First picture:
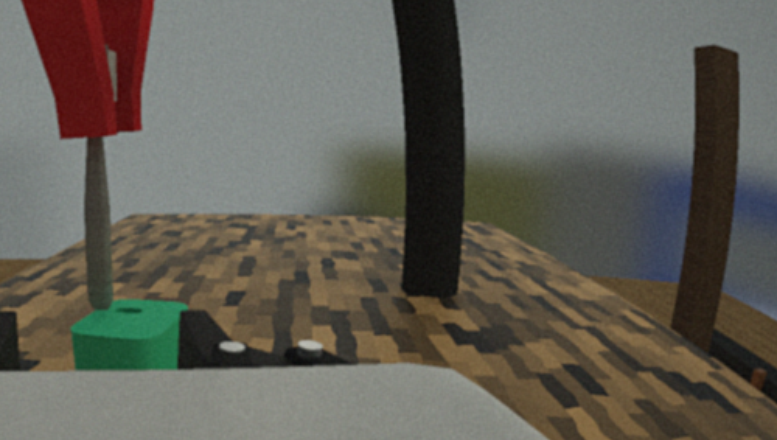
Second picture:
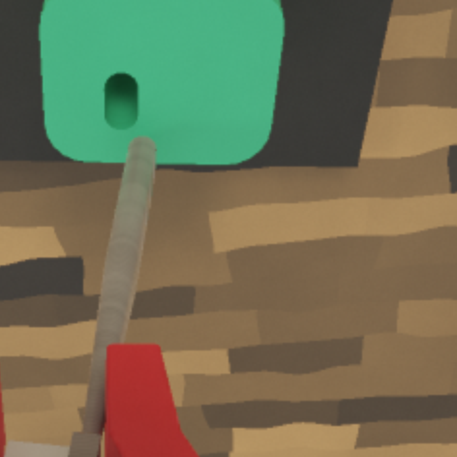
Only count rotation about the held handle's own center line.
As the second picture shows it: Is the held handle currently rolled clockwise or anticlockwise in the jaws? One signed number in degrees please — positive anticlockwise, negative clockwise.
0

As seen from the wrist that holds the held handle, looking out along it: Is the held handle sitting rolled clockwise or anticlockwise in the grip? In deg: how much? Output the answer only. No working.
0°
